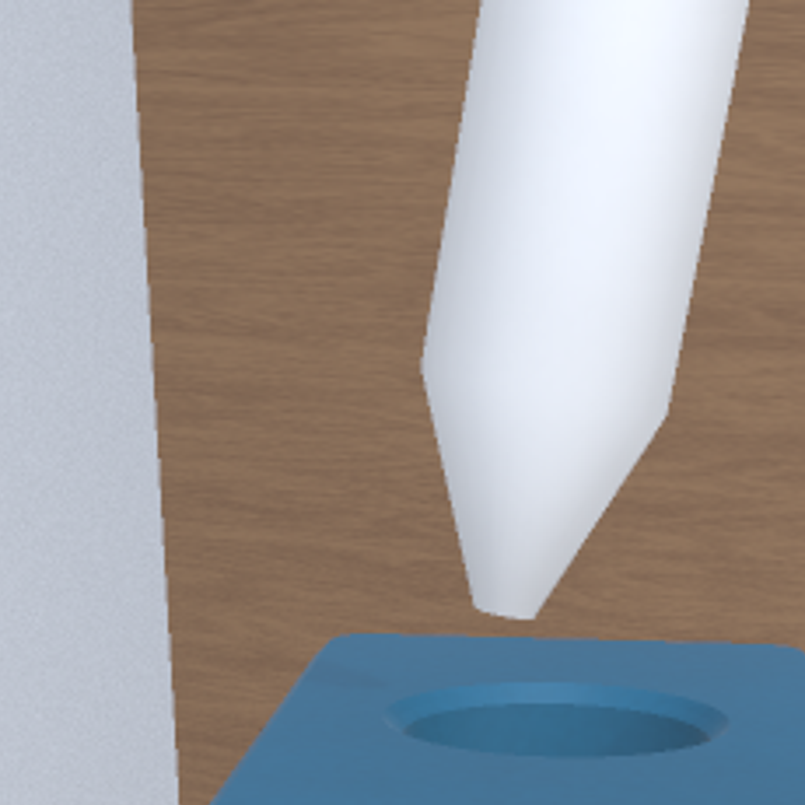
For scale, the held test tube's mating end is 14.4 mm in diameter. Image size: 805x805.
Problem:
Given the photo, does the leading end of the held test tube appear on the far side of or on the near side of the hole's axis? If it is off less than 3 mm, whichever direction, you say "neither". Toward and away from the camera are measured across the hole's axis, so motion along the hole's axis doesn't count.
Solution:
neither
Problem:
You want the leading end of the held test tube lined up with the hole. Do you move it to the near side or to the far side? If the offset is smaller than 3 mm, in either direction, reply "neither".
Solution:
neither
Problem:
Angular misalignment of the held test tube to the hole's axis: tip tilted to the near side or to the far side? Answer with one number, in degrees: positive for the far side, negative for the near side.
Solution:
-1
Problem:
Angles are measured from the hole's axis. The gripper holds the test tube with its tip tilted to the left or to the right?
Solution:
The tip is tilted to the left.
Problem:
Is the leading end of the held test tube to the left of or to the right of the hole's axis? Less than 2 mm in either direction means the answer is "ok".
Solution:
left
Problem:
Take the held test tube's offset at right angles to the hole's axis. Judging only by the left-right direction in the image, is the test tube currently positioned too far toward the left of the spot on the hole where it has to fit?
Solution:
Yes
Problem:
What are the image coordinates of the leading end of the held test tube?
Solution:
(504, 612)
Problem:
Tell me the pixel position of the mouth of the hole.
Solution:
(557, 716)
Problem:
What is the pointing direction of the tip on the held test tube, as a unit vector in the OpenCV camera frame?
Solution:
[-0.19, 0.95, 0.26]
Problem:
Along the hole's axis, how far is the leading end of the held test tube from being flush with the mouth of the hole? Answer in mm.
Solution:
5.9 mm
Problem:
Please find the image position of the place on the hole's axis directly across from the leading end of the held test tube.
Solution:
(559, 617)
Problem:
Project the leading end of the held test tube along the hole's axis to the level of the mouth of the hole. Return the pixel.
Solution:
(502, 710)
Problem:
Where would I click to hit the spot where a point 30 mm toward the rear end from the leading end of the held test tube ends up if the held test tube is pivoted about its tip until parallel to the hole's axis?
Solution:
(512, 66)
